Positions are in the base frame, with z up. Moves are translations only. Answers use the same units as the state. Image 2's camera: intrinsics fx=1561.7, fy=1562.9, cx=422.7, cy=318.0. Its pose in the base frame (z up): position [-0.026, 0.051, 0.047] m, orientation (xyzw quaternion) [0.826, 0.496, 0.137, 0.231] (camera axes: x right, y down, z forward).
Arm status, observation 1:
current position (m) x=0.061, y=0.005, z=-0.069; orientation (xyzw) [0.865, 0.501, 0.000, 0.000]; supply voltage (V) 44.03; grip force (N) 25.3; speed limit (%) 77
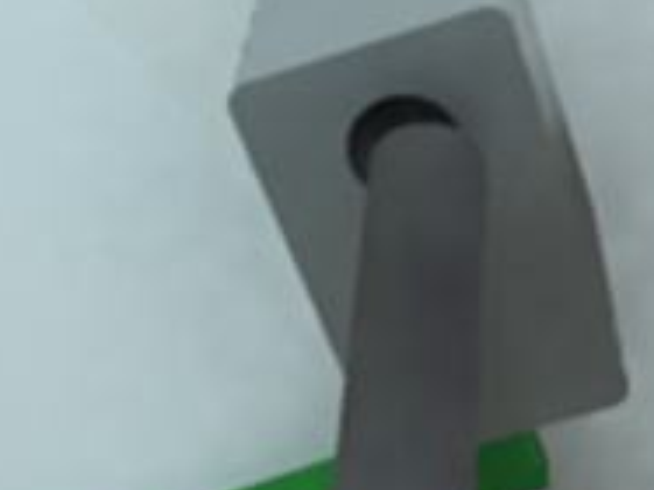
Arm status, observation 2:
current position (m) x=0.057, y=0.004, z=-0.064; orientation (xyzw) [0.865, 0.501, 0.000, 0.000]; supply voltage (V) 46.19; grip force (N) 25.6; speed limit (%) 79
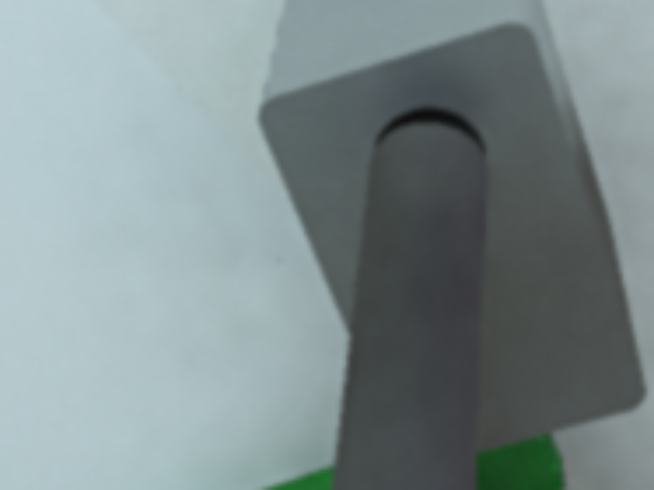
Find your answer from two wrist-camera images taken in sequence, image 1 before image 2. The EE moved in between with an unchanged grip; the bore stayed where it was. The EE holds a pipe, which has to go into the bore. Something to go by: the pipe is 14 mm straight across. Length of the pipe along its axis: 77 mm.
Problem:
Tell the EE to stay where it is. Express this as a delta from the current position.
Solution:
x=0.000, y=0.000, z=0.000

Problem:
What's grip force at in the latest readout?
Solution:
25.6 N

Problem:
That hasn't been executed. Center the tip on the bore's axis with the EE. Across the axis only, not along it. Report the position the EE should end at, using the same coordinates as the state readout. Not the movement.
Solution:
x=0.060, y=0.003, z=-0.064
